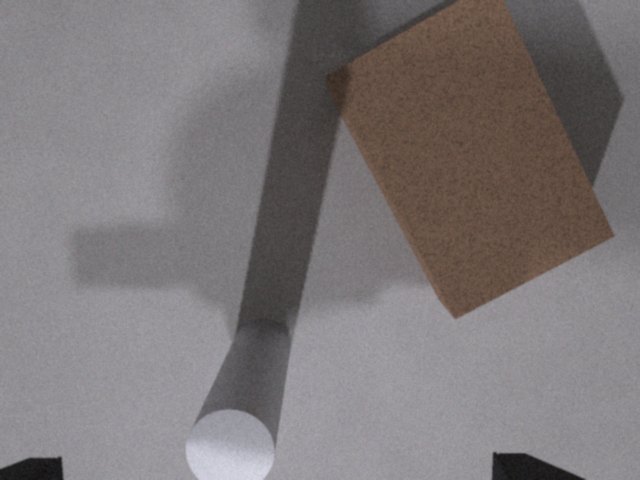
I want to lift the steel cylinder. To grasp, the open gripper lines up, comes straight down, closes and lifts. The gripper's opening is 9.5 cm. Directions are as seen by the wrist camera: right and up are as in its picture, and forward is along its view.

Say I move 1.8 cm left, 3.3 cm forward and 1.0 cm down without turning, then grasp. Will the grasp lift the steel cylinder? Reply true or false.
true
